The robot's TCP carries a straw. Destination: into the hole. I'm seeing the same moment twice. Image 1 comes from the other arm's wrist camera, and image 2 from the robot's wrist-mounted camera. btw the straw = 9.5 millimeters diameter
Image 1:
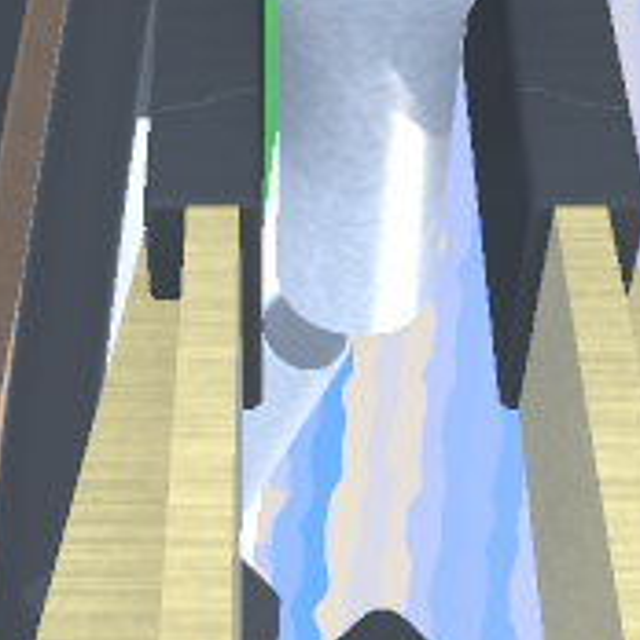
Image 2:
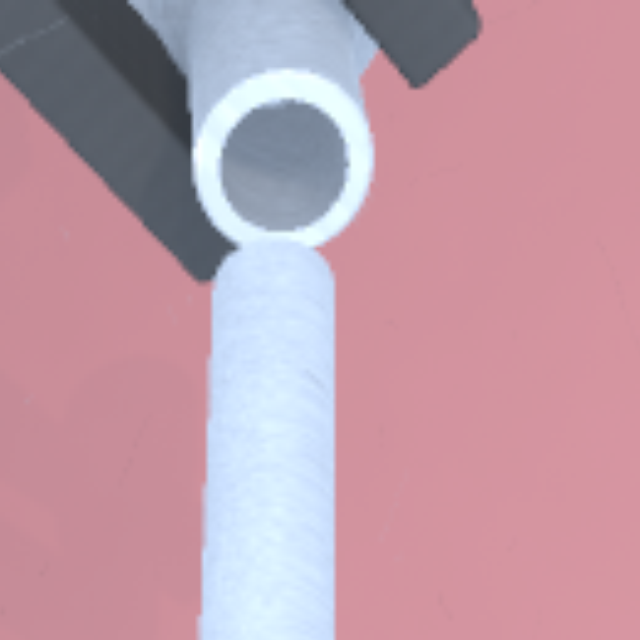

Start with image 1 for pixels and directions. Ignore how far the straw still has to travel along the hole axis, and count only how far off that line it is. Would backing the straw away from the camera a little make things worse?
Yes
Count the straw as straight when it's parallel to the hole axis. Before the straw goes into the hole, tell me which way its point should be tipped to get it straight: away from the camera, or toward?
Away
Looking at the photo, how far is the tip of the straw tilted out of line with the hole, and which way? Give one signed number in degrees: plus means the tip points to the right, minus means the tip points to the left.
14°
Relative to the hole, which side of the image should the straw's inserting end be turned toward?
Left
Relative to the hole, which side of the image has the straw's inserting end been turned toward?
Right
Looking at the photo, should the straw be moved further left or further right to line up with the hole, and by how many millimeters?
Further right, 4.5 mm
